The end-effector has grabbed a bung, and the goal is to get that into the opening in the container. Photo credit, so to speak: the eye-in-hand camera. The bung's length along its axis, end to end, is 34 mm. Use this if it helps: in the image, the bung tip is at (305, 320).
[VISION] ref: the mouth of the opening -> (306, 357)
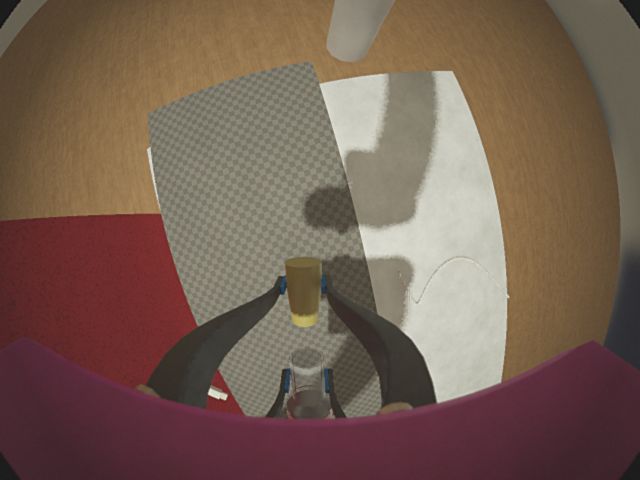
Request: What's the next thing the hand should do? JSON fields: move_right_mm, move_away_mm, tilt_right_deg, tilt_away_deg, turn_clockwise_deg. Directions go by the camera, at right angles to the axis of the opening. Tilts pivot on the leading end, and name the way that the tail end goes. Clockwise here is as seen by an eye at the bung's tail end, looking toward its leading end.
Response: {"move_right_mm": -0.1, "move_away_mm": -0.1, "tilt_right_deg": 0, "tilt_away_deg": 0, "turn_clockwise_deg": 0}
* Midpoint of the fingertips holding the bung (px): (304, 278)
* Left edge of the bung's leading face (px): (292, 320)
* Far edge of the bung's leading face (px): (305, 313)
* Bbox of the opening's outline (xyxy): [292, 348, 321, 367]
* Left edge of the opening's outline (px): (292, 358)
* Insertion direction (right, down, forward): [0.01, 0.98, 0.20]
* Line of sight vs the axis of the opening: 50 deg
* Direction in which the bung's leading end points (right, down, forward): [0.01, 0.98, 0.20]
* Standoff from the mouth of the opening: 27 mm
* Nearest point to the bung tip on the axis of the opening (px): (305, 320)
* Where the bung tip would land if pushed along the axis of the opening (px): (306, 357)
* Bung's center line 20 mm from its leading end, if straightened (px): (304, 287)
